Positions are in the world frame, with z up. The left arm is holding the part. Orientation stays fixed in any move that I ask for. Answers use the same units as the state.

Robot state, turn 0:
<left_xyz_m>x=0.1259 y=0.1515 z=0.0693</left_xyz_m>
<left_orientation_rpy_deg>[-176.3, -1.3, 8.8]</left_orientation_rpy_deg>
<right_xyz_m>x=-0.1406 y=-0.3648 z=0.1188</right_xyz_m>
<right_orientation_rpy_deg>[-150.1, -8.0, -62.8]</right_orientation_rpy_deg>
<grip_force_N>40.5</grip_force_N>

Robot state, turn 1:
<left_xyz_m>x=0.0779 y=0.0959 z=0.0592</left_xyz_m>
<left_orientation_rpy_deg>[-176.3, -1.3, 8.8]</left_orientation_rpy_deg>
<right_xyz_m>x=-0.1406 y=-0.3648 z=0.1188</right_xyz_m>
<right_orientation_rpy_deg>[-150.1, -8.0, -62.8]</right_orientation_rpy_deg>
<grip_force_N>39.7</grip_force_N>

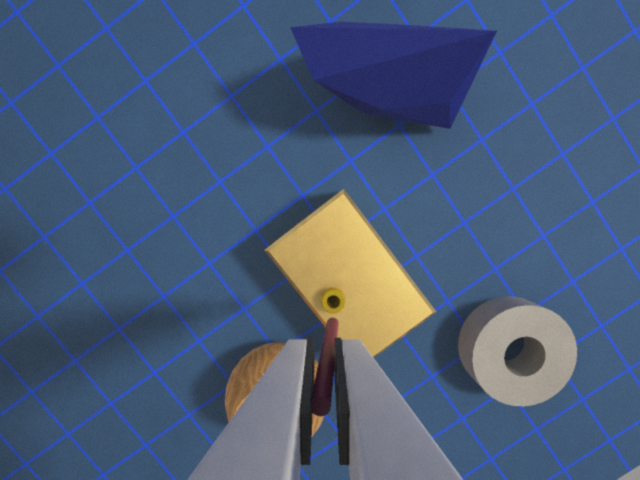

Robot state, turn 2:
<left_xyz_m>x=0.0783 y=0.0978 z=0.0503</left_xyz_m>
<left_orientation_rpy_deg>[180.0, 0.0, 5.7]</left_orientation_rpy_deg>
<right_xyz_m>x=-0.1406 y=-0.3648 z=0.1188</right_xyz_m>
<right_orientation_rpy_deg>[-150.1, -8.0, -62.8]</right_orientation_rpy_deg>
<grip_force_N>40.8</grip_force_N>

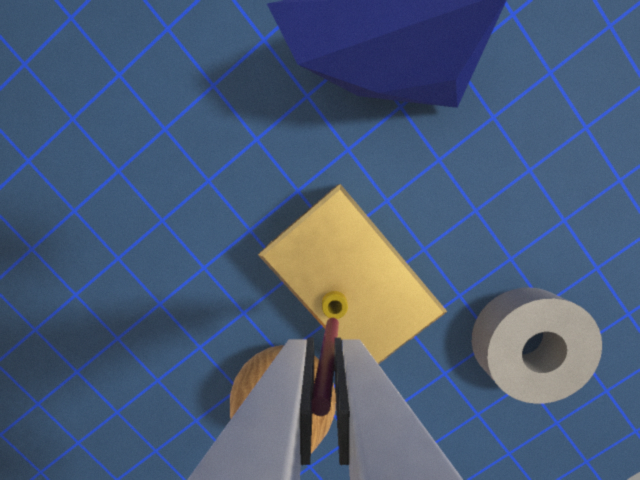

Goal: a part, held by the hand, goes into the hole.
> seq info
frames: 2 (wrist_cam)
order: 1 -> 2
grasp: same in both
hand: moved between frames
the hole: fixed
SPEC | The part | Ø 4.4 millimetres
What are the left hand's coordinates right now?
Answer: x=0.0783 y=0.0978 z=0.0503
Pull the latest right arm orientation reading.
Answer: [-150.1, -8.0, -62.8]
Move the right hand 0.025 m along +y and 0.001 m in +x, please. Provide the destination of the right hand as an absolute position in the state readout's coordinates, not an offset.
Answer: x=-0.1396 y=-0.3398 z=0.1188
